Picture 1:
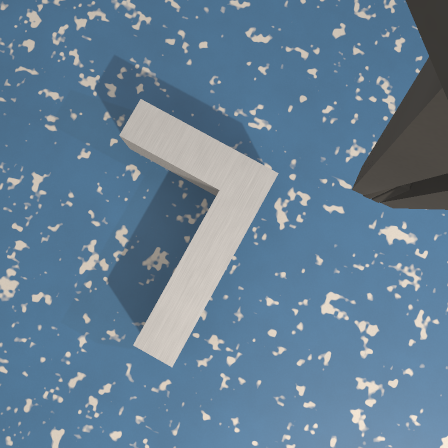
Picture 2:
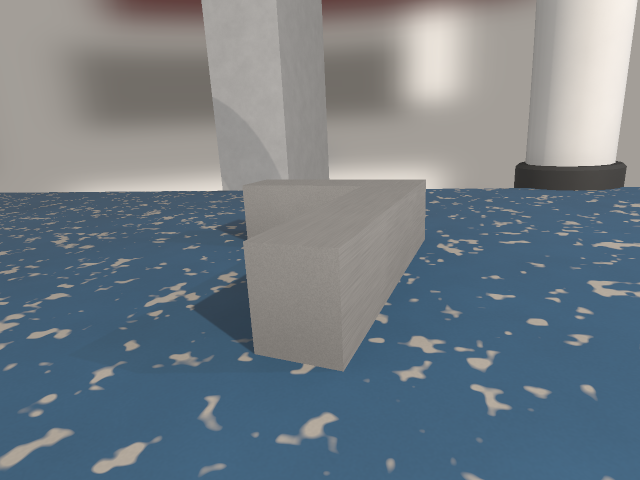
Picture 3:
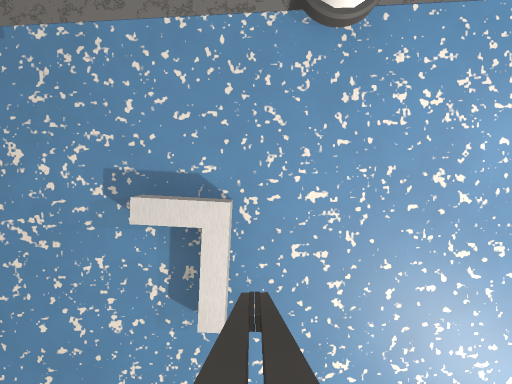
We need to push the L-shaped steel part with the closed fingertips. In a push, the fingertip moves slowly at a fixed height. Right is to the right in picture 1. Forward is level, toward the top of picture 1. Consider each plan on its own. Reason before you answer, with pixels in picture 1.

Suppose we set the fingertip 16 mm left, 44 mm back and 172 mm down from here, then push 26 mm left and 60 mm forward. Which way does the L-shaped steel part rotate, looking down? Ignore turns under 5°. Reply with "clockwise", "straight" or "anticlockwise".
Center of mass: [198, 220]
Path: [264, 303] to [223, 209]
Looking along the push, its line passes 17 mm right of the center of mass.
Pushing on the right turns it counterclockwise.
Answer: anticlockwise

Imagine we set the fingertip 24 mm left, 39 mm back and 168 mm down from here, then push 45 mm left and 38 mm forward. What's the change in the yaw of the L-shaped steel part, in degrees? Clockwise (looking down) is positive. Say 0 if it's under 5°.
Center of mass: [198, 220]
Path: [251, 295] to [180, 235]
Looking along the push, its line passes 15 mm left of the center of mass.
Pushing on the left turns it clockwise.
Answer: 16
